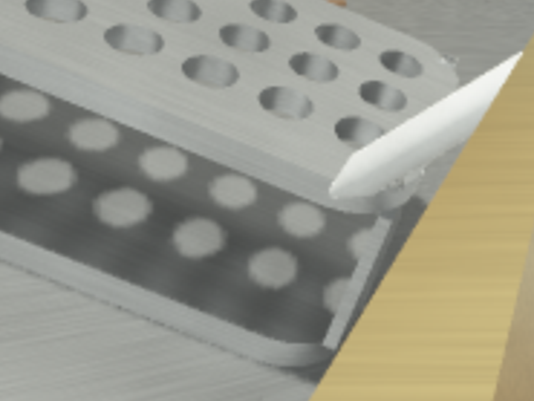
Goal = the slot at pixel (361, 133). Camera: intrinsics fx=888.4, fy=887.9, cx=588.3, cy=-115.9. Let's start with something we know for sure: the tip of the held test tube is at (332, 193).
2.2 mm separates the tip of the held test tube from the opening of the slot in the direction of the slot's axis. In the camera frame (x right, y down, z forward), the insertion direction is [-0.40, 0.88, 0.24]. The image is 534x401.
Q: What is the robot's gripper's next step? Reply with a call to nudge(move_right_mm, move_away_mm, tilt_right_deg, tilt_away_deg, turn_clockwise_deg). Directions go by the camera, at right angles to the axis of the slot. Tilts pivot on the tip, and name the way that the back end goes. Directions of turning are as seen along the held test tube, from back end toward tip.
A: nudge(0.7, 24.6, -32, 2, 0)
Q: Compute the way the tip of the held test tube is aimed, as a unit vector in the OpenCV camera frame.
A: [-0.83, 0.53, 0.17]
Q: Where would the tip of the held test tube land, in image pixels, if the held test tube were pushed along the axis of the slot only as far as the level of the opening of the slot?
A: (328, 202)
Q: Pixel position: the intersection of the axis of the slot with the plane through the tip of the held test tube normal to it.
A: (364, 125)
